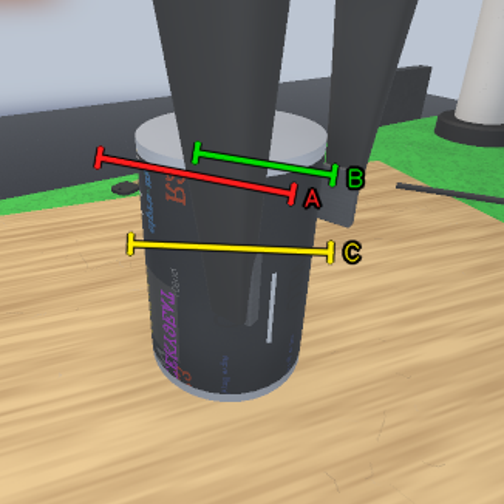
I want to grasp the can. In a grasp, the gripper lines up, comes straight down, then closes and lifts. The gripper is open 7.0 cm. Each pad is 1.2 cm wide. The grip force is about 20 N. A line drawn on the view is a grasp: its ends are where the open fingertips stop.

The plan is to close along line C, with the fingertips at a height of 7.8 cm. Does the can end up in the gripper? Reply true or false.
false
